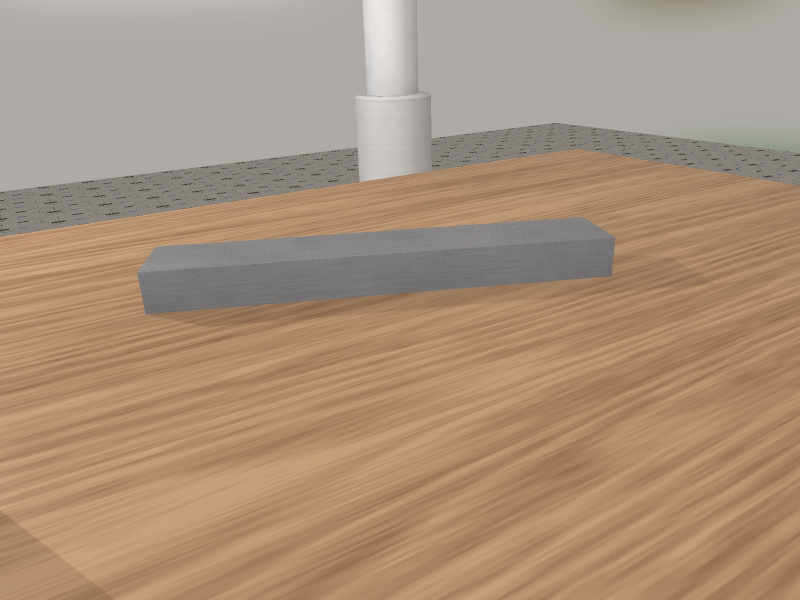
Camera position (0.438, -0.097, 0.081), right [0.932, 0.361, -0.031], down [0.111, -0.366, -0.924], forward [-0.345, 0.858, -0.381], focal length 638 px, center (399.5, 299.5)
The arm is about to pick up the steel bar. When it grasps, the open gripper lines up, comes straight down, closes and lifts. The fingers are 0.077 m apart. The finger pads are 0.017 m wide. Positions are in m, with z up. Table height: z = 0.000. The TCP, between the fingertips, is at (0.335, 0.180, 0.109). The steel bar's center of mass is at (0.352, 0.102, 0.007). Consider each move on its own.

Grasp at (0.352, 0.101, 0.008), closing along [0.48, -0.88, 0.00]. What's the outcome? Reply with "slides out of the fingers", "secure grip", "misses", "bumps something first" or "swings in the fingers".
secure grip

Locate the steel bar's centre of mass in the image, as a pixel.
(383, 261)

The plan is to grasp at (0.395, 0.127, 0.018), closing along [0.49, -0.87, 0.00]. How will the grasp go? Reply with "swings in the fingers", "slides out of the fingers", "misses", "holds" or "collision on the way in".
misses

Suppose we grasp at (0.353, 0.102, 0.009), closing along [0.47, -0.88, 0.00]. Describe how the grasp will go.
It's held firmly, and lifts cleanly.

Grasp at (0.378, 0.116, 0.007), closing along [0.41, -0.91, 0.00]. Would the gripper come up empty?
No

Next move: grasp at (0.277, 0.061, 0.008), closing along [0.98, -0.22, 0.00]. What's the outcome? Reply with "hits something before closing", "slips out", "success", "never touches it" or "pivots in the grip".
slips out
